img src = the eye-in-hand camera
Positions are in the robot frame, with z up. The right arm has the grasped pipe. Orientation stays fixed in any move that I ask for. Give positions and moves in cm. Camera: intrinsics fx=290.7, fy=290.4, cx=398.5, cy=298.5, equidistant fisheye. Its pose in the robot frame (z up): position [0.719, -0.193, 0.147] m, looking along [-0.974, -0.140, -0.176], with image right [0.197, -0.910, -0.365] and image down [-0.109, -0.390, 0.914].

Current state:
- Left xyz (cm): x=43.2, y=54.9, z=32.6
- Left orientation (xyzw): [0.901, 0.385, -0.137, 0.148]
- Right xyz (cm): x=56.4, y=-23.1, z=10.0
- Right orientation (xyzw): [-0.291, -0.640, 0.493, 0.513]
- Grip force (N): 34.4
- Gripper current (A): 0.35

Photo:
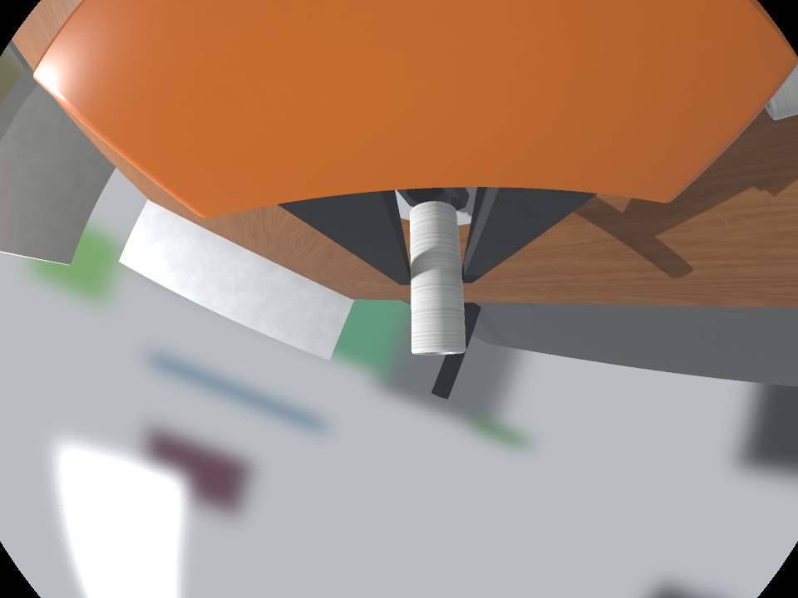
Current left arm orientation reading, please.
[0.901, 0.385, -0.137, 0.148]
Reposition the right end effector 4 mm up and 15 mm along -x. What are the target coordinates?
x=54.9, y=-23.1, z=10.4
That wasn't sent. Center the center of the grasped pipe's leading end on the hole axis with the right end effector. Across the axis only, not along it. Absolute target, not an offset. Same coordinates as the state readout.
x=56.8, y=-22.3, z=10.0
